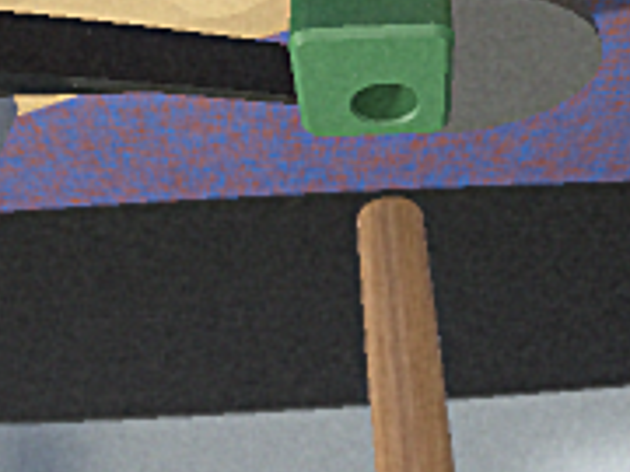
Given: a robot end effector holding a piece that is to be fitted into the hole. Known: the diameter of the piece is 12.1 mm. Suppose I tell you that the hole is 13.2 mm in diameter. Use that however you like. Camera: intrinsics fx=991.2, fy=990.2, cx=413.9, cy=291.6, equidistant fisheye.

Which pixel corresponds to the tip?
(390, 220)

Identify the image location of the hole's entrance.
(385, 105)

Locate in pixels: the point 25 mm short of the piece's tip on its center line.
(401, 327)

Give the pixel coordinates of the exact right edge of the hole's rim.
(418, 103)

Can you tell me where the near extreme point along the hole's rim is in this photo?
(384, 85)

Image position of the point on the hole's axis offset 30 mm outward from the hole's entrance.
(391, 234)

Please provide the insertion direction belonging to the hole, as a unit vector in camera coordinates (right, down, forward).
[-0.05, -0.90, 0.42]

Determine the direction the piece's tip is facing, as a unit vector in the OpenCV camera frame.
[-0.09, -0.77, 0.63]

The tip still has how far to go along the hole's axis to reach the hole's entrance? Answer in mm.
29.5 mm

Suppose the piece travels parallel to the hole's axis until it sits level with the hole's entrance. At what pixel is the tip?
(385, 91)

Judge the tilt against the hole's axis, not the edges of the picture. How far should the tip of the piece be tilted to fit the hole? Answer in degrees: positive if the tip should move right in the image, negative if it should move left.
+2°

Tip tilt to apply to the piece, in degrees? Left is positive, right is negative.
-2°

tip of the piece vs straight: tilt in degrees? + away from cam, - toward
+14°

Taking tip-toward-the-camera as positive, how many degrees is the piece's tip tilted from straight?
-14 degrees

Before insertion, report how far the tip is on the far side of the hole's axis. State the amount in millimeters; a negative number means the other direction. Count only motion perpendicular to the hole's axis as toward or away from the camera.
-4.5

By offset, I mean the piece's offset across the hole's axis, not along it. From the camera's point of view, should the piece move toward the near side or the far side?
Toward the far side.
